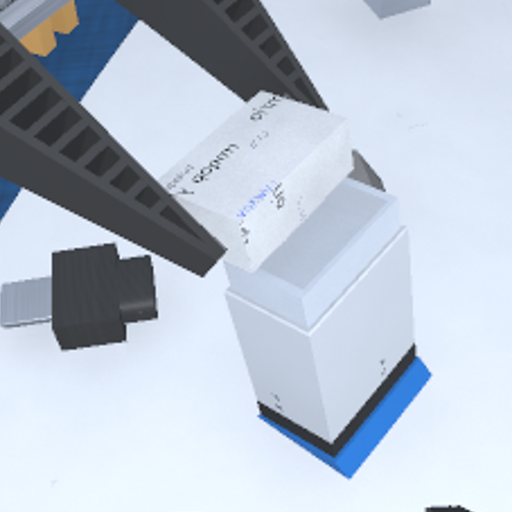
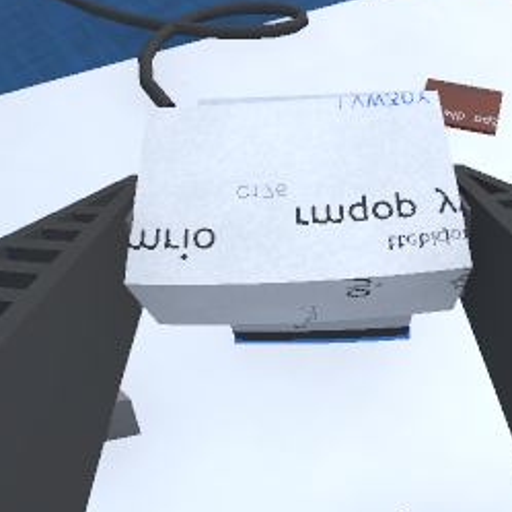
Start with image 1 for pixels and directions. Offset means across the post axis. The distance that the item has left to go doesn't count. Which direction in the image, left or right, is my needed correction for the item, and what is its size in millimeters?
Right, 12.6 mm
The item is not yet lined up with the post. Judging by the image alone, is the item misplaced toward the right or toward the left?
Toward the left
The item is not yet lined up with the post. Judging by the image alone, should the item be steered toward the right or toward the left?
Toward the right
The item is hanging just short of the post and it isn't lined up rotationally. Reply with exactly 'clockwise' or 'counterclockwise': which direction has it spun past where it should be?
counterclockwise
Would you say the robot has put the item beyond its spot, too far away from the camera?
Yes
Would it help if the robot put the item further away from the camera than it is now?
No
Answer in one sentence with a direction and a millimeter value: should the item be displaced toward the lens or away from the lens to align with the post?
It should be displaced 14.3 mm toward the lens.
